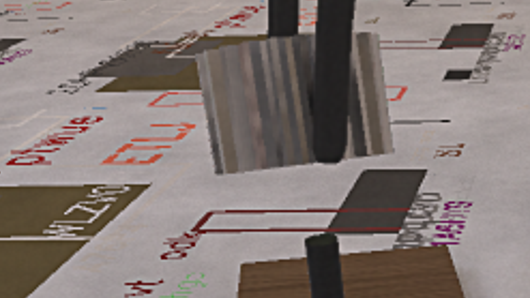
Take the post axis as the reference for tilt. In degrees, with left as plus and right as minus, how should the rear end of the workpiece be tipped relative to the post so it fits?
-2°

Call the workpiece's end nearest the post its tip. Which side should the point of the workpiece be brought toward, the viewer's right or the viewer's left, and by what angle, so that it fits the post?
The viewer's left, 2°

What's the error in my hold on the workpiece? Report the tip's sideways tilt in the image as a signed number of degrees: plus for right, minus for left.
2°

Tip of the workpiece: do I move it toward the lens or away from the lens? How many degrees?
Away from the lens, 16°

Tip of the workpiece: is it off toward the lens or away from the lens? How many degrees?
Toward the lens, 16°

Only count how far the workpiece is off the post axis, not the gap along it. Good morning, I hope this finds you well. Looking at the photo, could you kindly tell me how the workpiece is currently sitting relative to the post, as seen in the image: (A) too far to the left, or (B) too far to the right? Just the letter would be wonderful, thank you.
A
